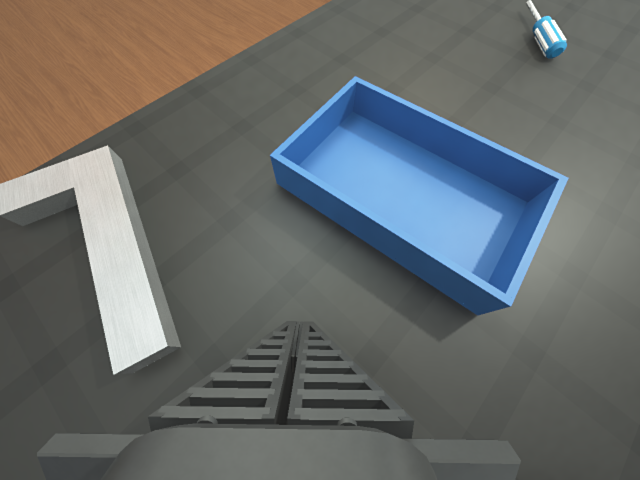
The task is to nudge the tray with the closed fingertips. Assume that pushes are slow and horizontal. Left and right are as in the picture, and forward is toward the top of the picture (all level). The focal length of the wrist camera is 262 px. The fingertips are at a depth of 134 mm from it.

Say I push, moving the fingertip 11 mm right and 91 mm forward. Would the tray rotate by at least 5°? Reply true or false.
true

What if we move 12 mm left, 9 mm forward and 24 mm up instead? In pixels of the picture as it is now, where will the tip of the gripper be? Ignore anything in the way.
(269, 302)

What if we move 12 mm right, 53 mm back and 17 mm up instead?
(325, 473)

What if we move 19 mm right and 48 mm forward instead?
(335, 243)

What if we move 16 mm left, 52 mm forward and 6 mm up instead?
(274, 231)

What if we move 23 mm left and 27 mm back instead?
(249, 388)

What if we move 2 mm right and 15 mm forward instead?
(304, 299)
